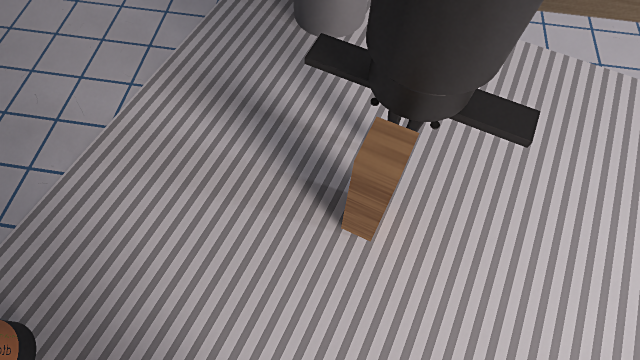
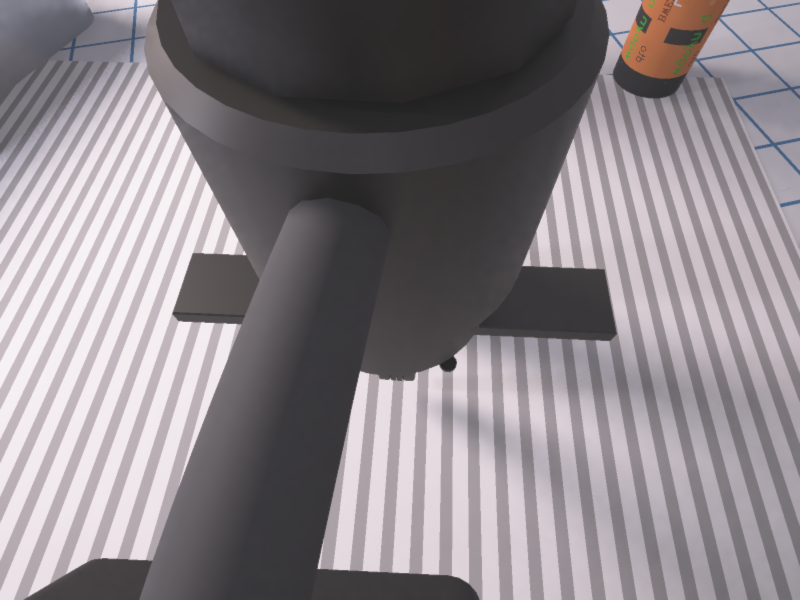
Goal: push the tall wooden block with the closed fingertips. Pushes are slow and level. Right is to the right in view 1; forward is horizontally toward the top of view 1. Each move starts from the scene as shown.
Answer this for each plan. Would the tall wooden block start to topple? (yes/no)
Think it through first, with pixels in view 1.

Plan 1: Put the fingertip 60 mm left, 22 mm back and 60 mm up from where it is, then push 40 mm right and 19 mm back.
Center of mass: (373, 189)
Path: (310, 130) to (383, 161)
The push is 72 mm up, and the edge of the base is 12 mm past the center of mass.
Tipping takes table friction over about 0.2, and most tables have more.
Answer: yes

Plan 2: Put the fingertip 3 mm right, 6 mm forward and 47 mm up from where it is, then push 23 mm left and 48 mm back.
Center of mass: (373, 189)
Path: (410, 105) to (379, 173)
The push is 59 mm up, and the edge of the base is 14 mm past the center of mass.
Tipping takes table friction over about 0.2, and most tables have more.
Answer: yes
